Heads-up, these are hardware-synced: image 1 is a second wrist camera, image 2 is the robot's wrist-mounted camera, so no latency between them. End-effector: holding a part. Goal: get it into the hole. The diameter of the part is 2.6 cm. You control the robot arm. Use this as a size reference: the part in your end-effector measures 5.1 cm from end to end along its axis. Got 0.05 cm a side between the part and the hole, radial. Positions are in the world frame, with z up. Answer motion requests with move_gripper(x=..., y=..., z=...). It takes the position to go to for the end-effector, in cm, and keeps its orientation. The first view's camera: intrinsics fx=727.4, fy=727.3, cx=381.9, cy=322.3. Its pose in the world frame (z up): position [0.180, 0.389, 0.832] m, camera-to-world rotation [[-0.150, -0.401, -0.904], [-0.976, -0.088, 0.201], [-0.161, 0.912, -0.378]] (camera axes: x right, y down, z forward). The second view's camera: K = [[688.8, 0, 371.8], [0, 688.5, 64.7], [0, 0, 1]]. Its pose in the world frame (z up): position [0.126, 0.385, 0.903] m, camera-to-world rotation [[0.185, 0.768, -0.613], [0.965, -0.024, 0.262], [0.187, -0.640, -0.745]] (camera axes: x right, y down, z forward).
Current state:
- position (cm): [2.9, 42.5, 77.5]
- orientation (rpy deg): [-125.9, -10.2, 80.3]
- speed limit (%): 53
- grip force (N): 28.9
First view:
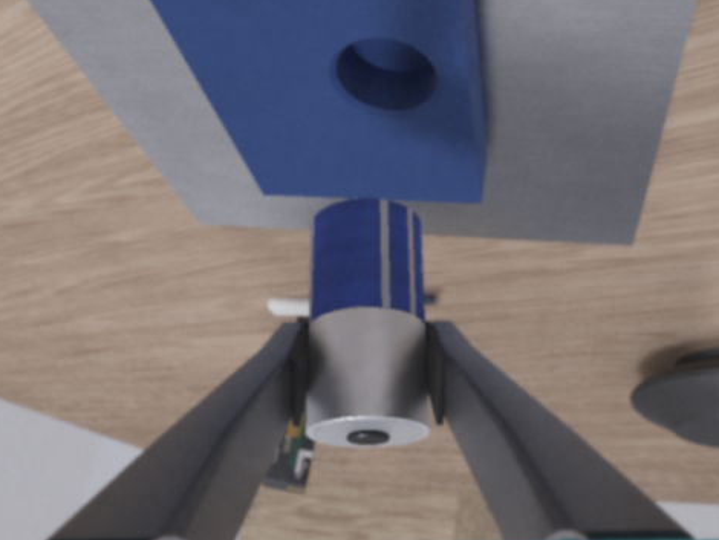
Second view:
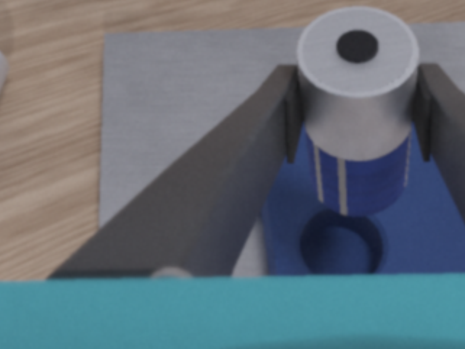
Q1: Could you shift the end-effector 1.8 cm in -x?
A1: move_gripper(x=1.1, y=42.5, z=77.5)
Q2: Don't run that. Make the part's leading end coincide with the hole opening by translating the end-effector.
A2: move_gripper(x=2.8, y=42.8, z=73.0)
